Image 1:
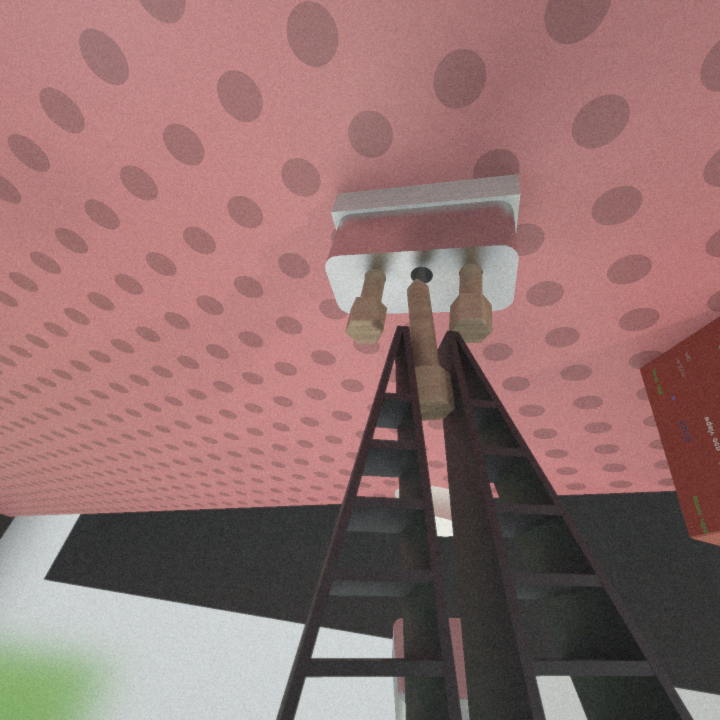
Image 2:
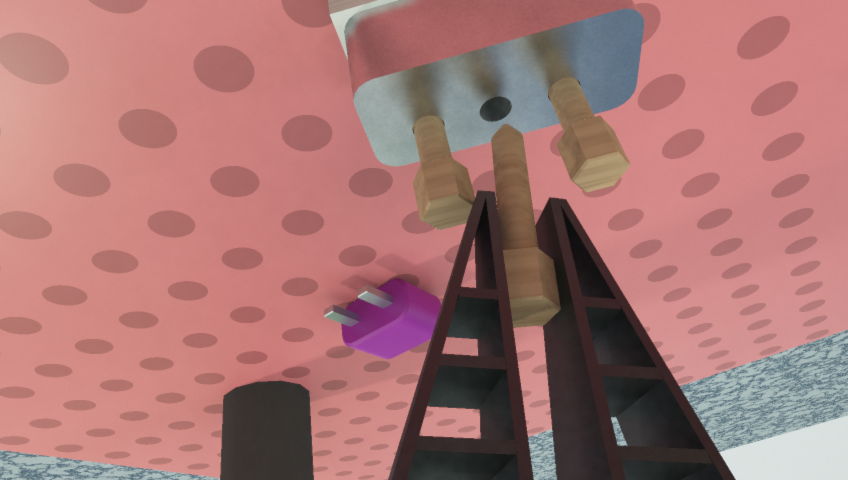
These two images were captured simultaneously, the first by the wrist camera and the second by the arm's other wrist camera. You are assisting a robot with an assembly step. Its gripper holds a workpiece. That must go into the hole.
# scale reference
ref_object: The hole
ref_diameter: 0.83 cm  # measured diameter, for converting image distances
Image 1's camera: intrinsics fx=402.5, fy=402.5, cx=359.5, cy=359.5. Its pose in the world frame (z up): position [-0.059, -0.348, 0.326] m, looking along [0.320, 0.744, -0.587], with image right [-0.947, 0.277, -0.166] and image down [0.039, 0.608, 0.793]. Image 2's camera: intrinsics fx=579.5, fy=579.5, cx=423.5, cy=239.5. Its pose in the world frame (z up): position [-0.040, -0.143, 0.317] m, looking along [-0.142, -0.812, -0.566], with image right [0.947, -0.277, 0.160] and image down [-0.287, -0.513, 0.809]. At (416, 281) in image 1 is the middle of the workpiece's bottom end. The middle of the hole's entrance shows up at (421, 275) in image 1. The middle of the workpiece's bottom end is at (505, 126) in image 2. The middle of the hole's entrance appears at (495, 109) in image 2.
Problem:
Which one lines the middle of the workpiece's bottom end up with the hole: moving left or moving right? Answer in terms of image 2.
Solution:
Left
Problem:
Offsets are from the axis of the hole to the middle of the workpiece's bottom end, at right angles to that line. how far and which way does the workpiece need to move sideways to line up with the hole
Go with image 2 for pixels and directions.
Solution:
0.9 mm left
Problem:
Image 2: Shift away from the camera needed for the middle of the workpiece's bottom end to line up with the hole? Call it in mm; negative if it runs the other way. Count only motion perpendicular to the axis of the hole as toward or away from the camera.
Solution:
-1.9
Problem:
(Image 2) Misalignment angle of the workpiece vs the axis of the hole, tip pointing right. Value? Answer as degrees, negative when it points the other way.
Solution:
9
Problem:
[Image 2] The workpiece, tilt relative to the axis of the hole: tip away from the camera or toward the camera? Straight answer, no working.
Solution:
Away
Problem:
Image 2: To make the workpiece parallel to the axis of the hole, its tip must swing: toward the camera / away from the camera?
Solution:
Toward
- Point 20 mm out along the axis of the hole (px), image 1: (417, 314)
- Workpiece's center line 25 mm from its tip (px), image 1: (422, 335)
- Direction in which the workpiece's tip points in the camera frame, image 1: [0.00, -0.81, 0.58]
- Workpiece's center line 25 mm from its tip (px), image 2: (514, 204)
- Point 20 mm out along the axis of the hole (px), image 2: (515, 167)
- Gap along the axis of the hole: 5.0 mm
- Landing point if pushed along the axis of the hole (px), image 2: (501, 113)
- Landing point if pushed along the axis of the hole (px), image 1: (417, 272)
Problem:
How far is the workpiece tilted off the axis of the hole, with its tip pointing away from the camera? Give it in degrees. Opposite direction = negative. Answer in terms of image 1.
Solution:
-1
